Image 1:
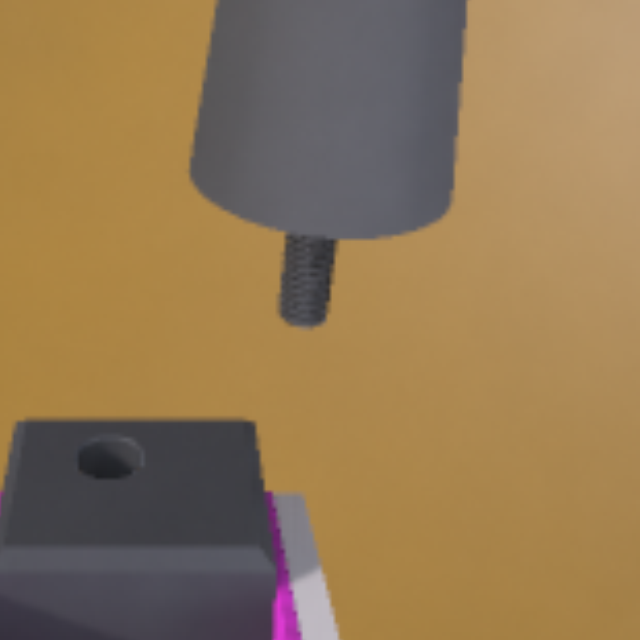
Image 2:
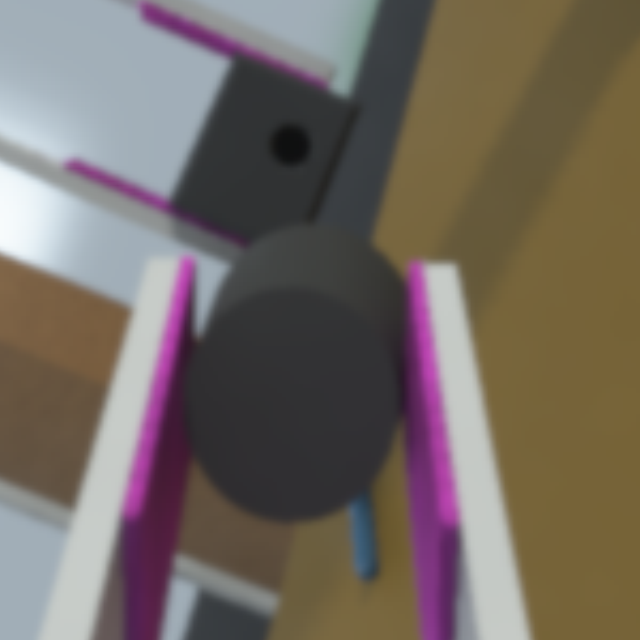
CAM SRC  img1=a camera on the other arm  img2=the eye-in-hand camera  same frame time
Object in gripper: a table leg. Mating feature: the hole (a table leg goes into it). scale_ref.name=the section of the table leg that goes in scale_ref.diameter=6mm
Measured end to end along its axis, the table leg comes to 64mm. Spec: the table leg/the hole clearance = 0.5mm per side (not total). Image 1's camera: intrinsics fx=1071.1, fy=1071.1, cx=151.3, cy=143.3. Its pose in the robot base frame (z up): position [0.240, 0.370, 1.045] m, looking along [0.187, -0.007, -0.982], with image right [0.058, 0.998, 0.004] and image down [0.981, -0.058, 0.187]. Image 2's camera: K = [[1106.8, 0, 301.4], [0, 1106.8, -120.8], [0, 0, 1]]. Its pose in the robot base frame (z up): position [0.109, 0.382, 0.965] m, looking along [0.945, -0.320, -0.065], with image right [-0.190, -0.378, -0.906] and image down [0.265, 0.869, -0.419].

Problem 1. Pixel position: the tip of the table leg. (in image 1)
(302, 314)
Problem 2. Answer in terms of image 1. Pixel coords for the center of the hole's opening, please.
(109, 456)
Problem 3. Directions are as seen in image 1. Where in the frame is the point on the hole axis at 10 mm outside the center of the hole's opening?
(107, 378)
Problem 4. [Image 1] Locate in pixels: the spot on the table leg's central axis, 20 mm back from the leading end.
(320, 160)
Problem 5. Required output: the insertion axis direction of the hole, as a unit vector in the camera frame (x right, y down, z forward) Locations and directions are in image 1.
[0.00, 0.93, 0.36]
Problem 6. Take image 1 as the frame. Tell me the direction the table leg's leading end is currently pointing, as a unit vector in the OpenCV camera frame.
[-0.05, 0.92, 0.40]
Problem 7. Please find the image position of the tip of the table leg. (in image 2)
(318, 319)
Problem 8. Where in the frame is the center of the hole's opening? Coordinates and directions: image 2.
(291, 146)
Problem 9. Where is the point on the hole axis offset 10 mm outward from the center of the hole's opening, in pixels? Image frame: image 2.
(291, 142)
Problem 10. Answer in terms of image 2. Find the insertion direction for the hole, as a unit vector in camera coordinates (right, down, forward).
[0.00, 0.29, 0.96]
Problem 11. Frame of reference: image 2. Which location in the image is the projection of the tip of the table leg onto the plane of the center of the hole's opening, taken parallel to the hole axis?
(317, 313)
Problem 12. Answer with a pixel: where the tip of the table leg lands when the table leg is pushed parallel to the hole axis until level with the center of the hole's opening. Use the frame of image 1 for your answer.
(298, 383)
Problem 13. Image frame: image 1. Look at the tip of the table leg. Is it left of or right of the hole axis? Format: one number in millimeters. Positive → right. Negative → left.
21.4
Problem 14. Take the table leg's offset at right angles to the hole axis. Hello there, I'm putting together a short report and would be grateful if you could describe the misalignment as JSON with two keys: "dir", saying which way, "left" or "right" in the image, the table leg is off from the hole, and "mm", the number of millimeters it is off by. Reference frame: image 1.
{"dir": "right", "mm": 21.4}
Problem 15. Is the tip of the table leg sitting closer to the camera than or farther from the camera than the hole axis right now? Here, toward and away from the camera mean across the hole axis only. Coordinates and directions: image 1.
Farther
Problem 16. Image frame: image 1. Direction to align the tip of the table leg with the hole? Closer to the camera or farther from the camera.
Closer
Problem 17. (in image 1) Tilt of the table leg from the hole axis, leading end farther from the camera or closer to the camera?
Farther
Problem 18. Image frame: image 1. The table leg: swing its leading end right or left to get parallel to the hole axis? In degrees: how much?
3° right
